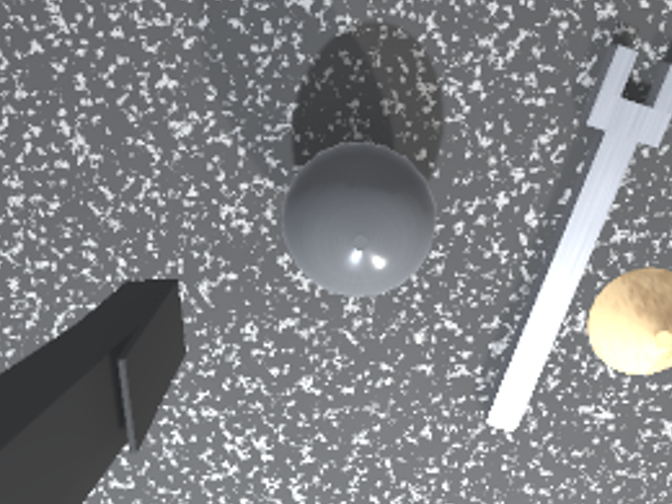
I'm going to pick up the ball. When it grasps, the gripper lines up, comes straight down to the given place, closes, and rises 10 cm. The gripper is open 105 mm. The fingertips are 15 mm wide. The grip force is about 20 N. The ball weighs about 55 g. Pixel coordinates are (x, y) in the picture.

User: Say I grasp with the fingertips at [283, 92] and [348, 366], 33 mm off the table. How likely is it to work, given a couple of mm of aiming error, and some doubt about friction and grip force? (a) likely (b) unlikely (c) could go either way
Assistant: a
